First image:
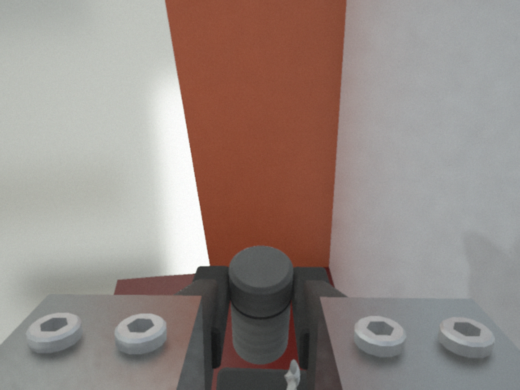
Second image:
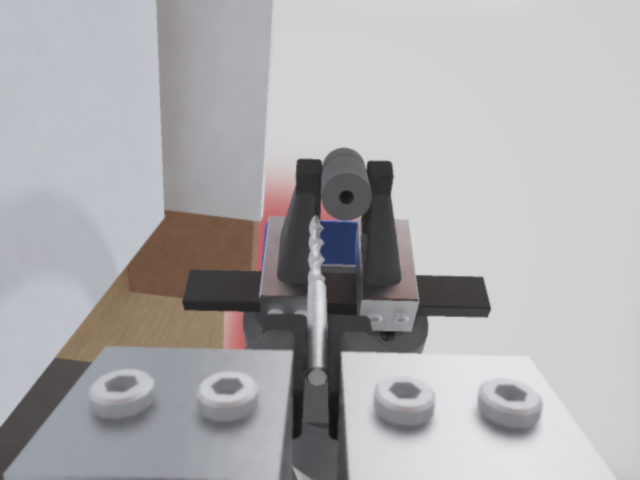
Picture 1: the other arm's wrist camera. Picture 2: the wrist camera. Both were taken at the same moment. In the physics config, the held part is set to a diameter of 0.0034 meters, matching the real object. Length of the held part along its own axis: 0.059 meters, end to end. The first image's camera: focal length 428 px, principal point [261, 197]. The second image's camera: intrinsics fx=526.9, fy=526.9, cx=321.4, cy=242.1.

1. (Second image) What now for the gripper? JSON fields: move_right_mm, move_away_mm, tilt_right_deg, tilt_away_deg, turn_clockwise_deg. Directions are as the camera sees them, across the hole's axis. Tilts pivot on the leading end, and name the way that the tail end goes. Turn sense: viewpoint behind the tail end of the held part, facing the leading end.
{"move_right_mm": 7.4, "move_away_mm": -6.1, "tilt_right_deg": -1, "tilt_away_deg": 0, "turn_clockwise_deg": 0}
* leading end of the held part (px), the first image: [293, 366]
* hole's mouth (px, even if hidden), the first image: [260, 338]
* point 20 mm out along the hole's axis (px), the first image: [259, 384]
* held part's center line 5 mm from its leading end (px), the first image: [291, 378]
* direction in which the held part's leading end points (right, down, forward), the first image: [0.03, -0.77, -0.64]
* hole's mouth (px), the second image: [346, 197]
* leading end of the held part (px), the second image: [316, 221]
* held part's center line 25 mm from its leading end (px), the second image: [316, 268]
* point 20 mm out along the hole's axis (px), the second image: [349, 231]
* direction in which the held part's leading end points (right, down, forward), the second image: [-0.01, -0.42, 0.91]
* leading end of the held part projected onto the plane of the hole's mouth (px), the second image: [316, 221]
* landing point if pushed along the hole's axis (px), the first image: [293, 366]
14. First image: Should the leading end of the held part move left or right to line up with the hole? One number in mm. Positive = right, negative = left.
-7.5
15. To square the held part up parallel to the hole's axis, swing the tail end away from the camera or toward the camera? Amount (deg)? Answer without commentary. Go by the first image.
0°
